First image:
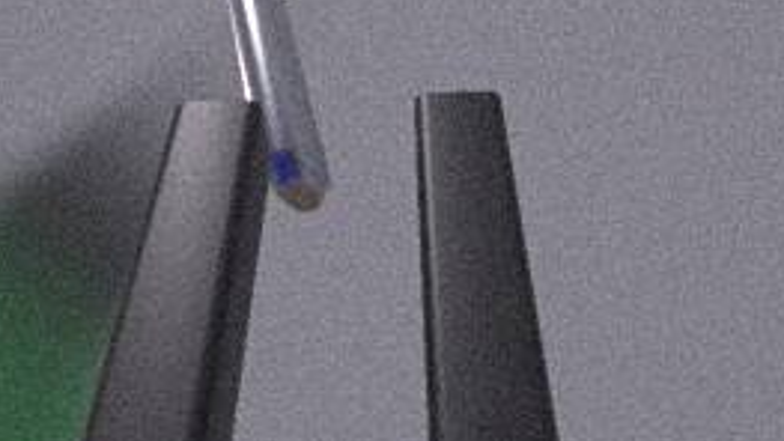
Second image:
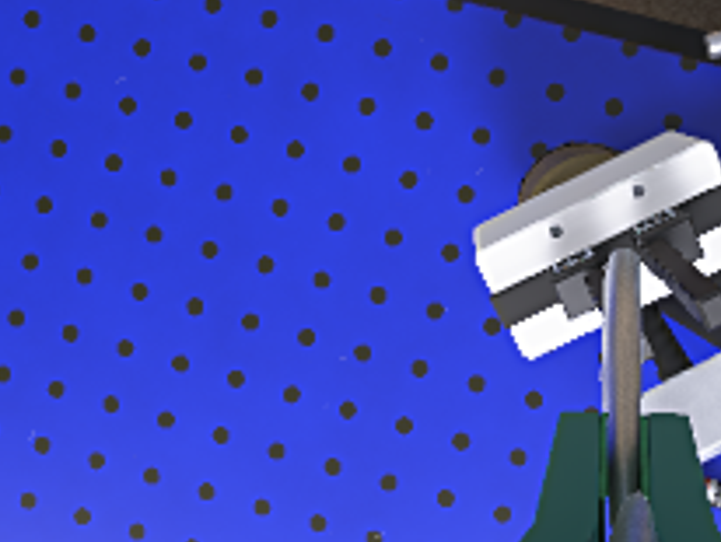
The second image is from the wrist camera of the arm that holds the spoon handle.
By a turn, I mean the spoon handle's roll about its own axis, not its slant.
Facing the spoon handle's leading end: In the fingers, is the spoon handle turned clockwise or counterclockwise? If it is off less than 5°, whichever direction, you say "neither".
counterclockwise
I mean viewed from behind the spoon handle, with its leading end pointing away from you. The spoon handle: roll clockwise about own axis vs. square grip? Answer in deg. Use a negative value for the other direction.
11.2
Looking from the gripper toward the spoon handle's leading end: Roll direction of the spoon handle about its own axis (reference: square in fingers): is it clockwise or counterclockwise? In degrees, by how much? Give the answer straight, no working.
clockwise, 11.2°
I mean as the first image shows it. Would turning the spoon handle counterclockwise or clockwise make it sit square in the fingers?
clockwise
